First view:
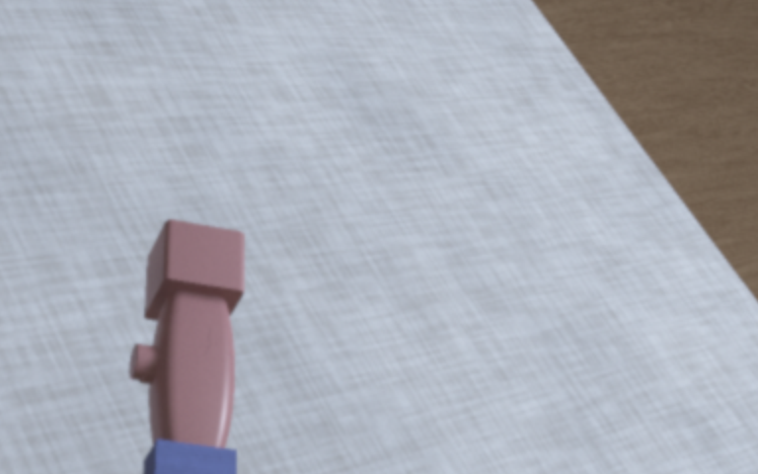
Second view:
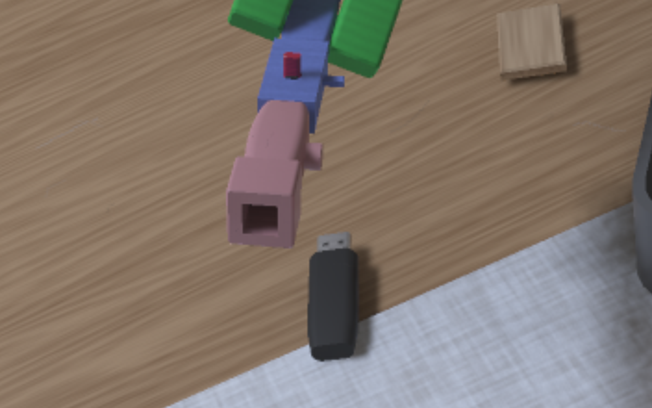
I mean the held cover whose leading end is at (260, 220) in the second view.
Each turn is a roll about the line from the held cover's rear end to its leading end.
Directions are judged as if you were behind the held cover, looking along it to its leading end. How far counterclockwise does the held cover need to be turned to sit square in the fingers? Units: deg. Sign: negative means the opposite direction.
+19
